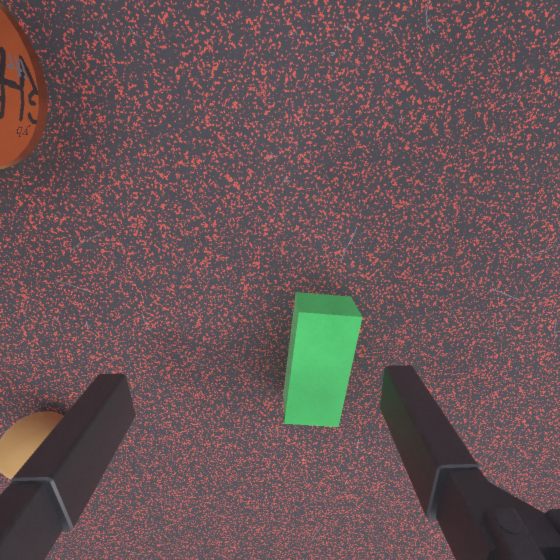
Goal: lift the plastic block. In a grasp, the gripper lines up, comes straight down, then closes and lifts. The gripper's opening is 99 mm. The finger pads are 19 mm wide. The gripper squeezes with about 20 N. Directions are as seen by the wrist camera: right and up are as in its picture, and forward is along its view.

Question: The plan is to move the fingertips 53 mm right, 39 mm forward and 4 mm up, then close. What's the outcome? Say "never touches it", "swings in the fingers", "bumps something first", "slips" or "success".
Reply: success

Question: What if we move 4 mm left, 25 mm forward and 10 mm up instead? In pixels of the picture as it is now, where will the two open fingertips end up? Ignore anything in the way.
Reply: [149, 353] and [356, 347]

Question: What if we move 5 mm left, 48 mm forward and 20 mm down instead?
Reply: [164, 399] and [342, 394]

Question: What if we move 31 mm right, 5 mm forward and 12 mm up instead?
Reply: [213, 361] and [453, 354]
